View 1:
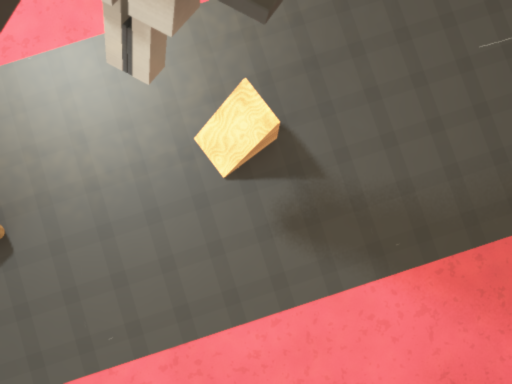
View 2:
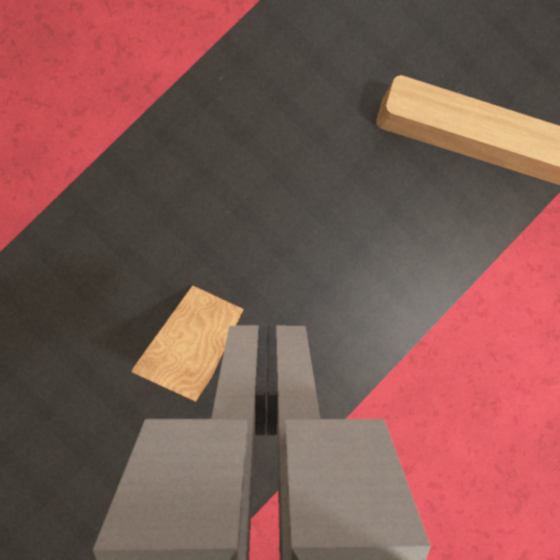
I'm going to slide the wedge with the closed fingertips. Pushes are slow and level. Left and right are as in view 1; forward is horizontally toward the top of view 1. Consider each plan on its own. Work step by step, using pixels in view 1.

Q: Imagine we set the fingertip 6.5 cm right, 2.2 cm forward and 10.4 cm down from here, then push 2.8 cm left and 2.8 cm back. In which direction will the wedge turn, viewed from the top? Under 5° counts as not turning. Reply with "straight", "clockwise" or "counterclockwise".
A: Center of mass: (242, 127)
Path: (273, 88) to (231, 130)
Looking along the push, its line passes 0.5 cm right of the center of mass.
Pushing on the right turns it counterclockwise.
Answer: counterclockwise

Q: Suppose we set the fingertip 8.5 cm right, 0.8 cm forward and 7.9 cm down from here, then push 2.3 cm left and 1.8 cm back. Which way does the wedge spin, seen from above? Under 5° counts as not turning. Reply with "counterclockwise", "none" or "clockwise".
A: Center of mass: (242, 127)
Path: (309, 99) to (271, 127)
Looking along the push, its line passes 1.4 cm left of the center of mass.
Pushing on the left turns it clockwise.
Answer: clockwise

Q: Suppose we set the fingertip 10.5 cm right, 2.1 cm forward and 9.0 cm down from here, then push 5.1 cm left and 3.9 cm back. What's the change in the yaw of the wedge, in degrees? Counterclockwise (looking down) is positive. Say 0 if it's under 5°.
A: Center of mass: (242, 127)
Path: (338, 83) to (257, 143)
Looking along the push, its line passes 1.5 cm left of the center of mass.
Pushing on the left turns it clockwise.
Answer: -39

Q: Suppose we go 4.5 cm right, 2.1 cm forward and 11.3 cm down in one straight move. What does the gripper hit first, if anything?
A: Path of the gripper's tip: (136, 65) to (244, 94)
Height above the table: 11.3 cm to 0.0 cm
After 7.9 cm, a finger hits the wedge at (234, 90).
Answer: The wedge

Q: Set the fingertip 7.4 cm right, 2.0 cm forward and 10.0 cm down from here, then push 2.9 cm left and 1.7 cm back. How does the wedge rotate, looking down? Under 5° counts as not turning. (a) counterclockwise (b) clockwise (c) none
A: Center of mass: (242, 127)
Path: (287, 89) to (243, 115)
Looking along the push, its line passes 0.8 cm right of the center of mass.
Pushing on the right turns it counterclockwise.
Answer: a
